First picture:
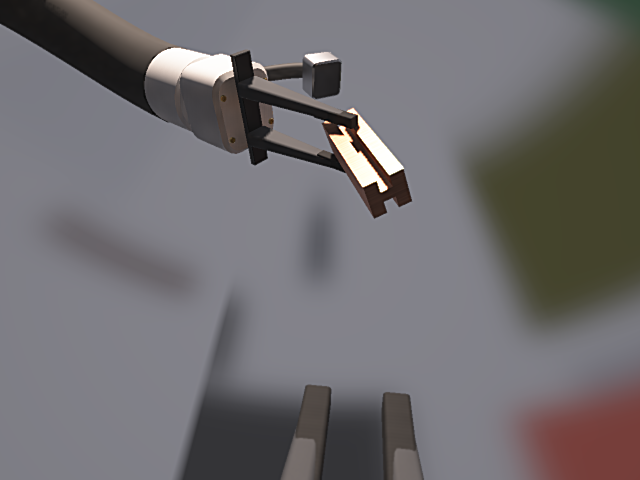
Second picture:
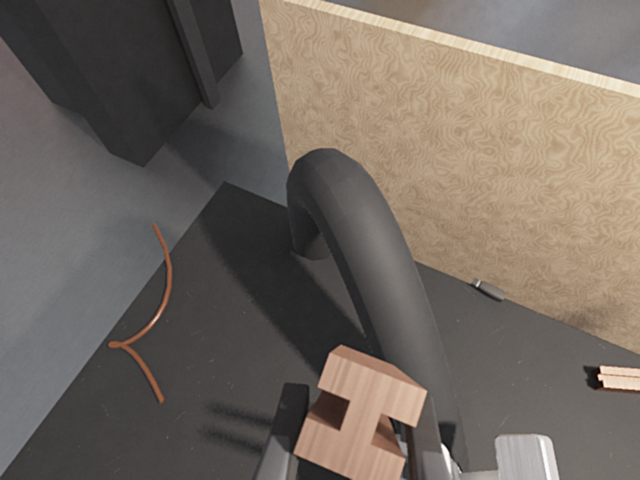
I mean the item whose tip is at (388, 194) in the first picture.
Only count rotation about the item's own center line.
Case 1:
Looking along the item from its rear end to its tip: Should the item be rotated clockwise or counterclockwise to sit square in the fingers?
counterclockwise
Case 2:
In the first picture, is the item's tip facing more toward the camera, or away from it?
toward
